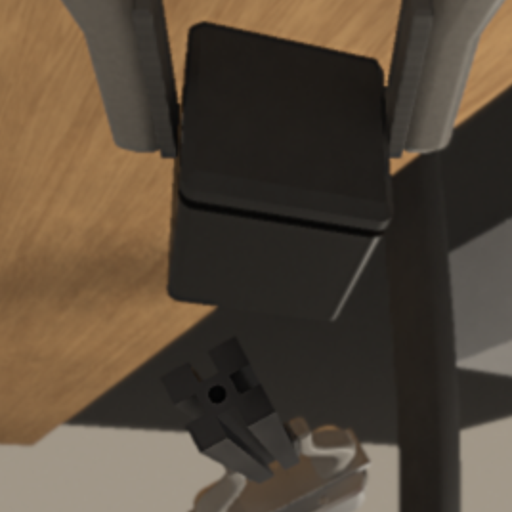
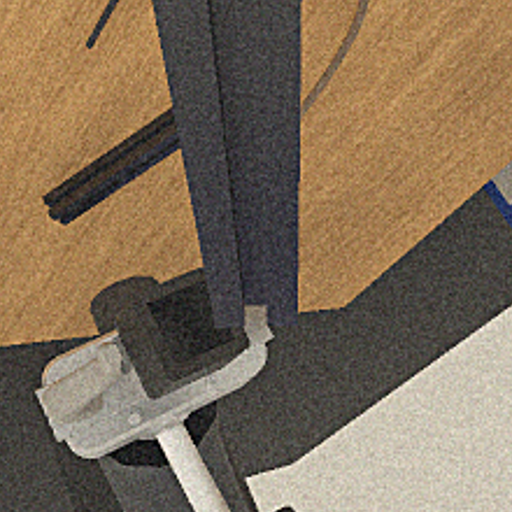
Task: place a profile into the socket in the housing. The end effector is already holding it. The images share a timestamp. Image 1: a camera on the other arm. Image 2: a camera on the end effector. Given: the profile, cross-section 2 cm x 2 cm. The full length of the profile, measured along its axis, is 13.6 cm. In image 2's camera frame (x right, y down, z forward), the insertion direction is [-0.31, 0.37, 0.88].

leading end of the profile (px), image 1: (217, 394)
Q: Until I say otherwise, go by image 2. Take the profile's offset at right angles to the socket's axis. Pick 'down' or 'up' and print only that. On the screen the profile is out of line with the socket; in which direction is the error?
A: down
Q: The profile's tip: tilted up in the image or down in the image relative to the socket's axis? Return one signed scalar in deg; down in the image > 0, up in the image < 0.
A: 6.7
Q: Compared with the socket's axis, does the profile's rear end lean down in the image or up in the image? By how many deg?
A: 6.7 degrees up
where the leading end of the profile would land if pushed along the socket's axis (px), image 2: (200, 341)
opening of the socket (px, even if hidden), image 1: (255, 238)
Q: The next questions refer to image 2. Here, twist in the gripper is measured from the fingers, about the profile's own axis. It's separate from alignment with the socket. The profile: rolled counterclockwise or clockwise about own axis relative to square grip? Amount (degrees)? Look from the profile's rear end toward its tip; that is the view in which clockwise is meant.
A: 0.6 degrees clockwise
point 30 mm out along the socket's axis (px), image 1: (227, 332)
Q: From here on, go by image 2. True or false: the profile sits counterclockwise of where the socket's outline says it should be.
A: False.
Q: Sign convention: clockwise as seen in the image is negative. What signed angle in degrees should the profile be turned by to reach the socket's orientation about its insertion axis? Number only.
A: 29.1
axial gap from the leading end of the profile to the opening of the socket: 46 mm
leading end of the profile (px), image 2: (255, 290)
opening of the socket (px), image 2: (191, 321)
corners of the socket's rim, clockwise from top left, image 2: (146, 302), (205, 279), (235, 339), (176, 365)
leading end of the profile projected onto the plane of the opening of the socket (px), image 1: (256, 271)
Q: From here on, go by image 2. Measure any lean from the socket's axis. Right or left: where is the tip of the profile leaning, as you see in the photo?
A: right
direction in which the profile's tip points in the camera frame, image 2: [0.09, 0.49, 0.87]
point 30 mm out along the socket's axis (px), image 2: (223, 287)
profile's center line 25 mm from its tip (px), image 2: (251, 238)
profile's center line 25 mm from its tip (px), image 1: (232, 411)
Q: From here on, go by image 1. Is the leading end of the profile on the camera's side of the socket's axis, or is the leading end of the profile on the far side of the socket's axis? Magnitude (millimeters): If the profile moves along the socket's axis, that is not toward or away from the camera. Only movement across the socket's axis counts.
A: 6 mm to the camera's side
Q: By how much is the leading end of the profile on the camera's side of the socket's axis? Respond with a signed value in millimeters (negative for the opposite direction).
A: 6
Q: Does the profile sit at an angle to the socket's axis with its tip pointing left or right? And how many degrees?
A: 12.4 degrees left
